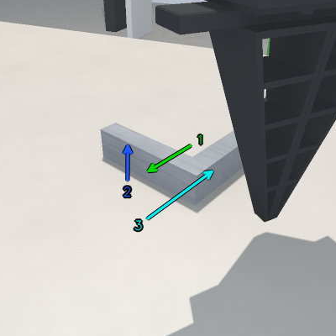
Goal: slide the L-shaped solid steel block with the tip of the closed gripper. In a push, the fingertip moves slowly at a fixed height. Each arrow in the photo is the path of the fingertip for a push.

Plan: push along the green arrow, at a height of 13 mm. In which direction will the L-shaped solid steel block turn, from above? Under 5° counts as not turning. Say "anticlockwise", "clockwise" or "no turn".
anticlockwise
